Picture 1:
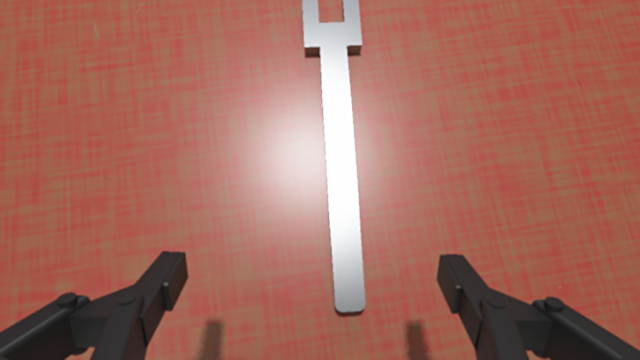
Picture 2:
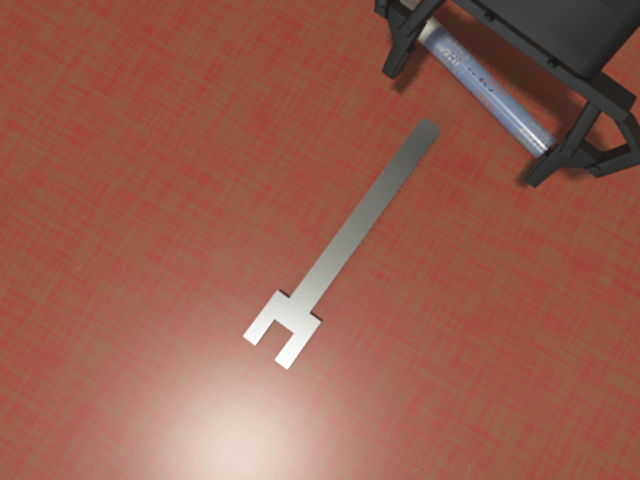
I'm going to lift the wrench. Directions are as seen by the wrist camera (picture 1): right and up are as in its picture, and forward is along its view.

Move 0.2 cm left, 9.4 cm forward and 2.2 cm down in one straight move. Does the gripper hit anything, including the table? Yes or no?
Yes

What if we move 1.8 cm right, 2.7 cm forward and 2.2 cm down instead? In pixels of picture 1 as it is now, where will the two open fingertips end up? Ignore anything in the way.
[254, 306] and [463, 308]

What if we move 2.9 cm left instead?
[99, 264] and [350, 267]

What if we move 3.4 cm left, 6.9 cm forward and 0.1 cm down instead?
[162, 239] and [329, 240]

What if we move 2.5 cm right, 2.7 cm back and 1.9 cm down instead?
[251, 356] and [563, 358]

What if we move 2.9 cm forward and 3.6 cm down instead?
[210, 341] and [417, 342]

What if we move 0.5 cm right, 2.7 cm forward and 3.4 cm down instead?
[222, 338] and [431, 339]

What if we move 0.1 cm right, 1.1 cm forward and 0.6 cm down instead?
[200, 274] and [431, 276]
